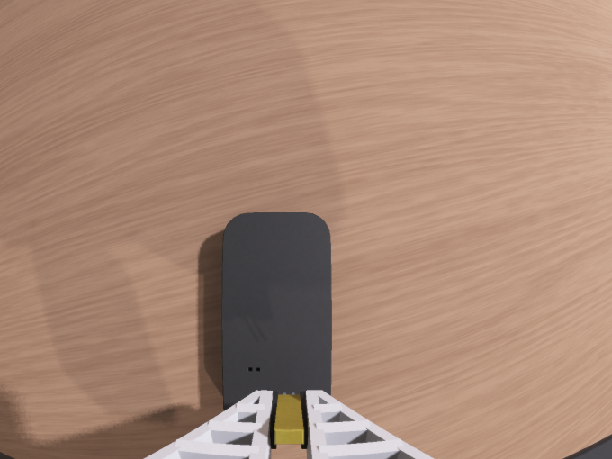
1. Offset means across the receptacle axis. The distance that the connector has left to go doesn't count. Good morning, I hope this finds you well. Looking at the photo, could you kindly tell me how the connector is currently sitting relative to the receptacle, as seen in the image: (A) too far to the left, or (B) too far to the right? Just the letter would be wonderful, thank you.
B
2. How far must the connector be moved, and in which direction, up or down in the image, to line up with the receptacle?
5.2 mm up
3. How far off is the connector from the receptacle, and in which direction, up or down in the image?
5.2 mm down
